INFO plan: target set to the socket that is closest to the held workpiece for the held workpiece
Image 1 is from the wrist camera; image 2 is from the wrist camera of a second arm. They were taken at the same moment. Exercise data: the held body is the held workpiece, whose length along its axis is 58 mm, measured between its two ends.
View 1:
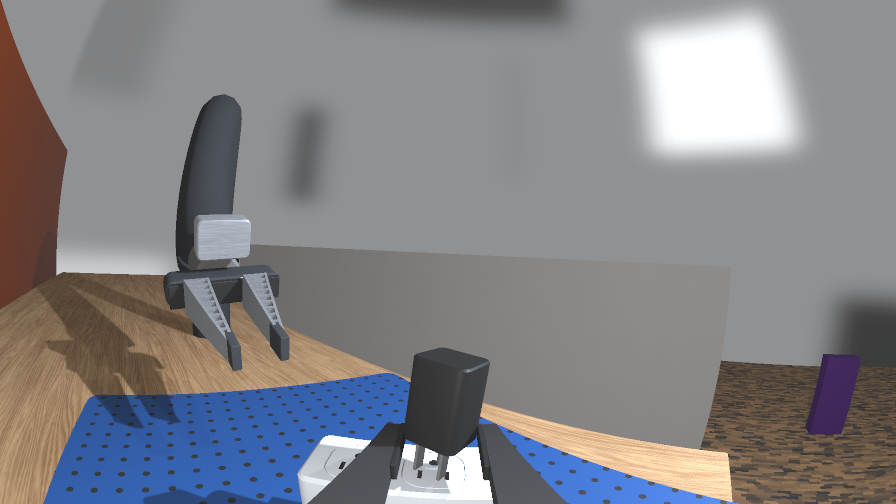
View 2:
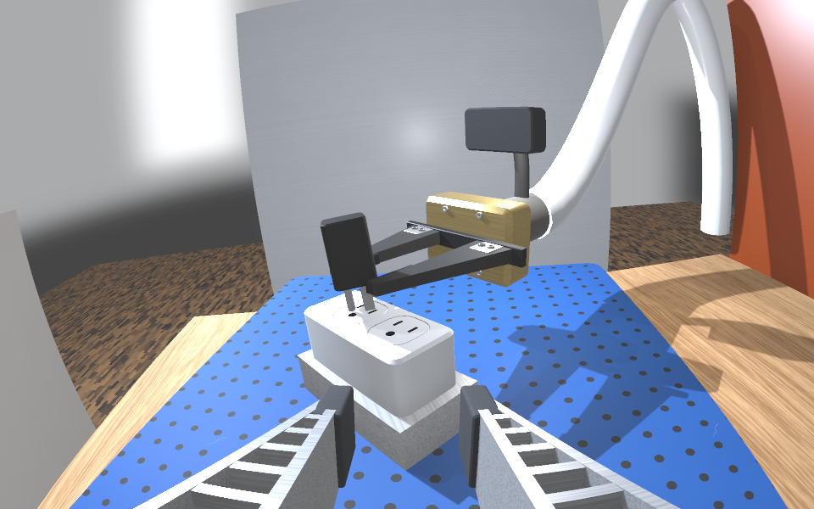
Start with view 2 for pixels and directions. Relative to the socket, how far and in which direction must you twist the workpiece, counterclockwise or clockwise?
Twist it 30° counterclockwise.
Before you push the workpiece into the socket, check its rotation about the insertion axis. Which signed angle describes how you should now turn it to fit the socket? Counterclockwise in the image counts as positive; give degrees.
+30°
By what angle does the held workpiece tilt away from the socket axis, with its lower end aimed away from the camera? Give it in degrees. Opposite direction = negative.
-4
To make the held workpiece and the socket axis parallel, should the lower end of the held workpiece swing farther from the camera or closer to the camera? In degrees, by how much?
4° farther
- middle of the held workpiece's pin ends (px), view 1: x=434, y=468
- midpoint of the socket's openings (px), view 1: x=433, y=469
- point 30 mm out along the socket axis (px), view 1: x=436, y=416
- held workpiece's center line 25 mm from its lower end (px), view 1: x=442, y=424
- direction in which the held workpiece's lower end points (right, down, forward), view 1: [-0.15, 0.99, -0.03]
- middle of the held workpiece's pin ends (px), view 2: x=361, y=308
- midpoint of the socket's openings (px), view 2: x=360, y=311
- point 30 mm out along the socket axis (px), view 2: x=353, y=266
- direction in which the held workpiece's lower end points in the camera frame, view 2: [0.17, 0.96, 0.24]
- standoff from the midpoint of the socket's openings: 2 mm
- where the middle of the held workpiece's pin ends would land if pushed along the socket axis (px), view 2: x=361, y=310
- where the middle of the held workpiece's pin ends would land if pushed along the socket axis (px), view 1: x=434, y=471
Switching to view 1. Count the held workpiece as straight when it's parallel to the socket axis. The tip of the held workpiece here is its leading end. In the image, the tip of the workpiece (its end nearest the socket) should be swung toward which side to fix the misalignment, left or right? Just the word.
right
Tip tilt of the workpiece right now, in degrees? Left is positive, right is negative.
+6°
